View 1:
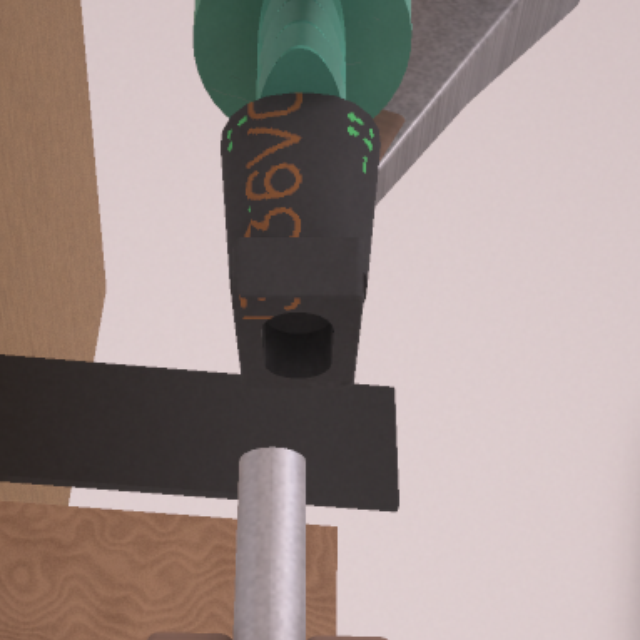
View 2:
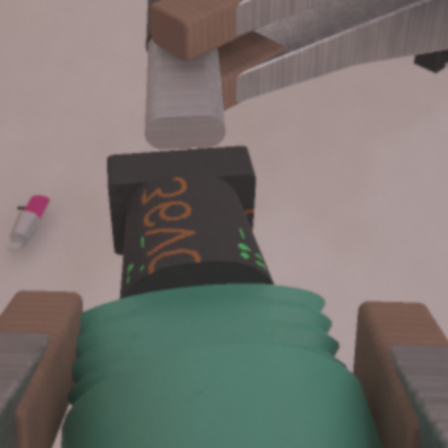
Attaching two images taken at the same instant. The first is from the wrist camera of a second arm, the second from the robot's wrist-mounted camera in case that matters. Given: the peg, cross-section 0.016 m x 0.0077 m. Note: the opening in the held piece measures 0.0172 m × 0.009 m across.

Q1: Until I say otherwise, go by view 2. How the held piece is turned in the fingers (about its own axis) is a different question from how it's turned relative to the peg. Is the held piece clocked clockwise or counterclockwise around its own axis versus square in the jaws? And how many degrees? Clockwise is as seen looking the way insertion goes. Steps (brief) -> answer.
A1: Across its leading end, its midline runs from (109, 190) to (246, 180)
Square in the fingers, that would run from (109, 190) to (246, 180)
So it's rolled about 0°
So: 0°

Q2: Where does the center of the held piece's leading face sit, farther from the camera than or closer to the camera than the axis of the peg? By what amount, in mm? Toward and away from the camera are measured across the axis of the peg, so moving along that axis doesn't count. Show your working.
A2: View 2: leading end at (178, 185), peg at (185, 132)
View 1: leading end at (297, 347), peg at (272, 478)
Let g be the gap along the axis, d the offset away from view 2's camera, and s the offset to the right in view 2
s ≈ -1.4 mm
In view 2 it looks 9.0 mm out along the axis: 0.58 g + 0.81 d + 0.01 s = 9.0
In view 1 it looks 16.9 mm out along the axis: 0.9 g - 0.01 d + 0.44 s = 16.9
Solving: g = 19.4 mm, d = -2.8 mm
So: closer, 2.8 mm

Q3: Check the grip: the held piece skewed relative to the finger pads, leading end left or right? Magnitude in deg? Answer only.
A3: left, 9°

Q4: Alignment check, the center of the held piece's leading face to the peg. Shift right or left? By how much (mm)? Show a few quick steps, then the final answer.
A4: Leading end at (178, 185), peg at (185, 132)
Gap along the axis ≈ 19.5 mm
Pushed straight on, it lands at (177, 120)
Its miss has a component of 7.3 px left
Scale that way ≈ 5.14 px/mm
Offset = 7.3 / 5.14 = 1.4 mm
So: right, 1.4 mm

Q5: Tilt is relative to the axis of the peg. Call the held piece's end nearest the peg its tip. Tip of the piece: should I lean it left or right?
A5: Right.

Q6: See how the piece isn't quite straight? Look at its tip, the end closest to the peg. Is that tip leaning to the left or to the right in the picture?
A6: Left

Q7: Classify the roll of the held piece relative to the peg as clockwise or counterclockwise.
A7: clockwise

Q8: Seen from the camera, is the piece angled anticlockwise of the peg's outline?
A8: No

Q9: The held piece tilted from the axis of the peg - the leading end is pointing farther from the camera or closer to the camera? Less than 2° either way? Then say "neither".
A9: neither
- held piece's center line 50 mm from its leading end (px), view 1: (301, 39)
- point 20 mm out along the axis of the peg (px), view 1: (275, 337)
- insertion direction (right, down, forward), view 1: [-0.02, 0.92, -0.39]
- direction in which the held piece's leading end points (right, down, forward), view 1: [-0.02, 0.95, -0.30]
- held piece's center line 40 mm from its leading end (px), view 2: (207, 374)
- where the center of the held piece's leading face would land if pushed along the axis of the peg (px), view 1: (296, 484)

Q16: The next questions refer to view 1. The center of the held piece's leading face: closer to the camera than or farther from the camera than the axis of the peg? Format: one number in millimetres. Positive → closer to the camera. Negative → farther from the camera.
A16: -1.4
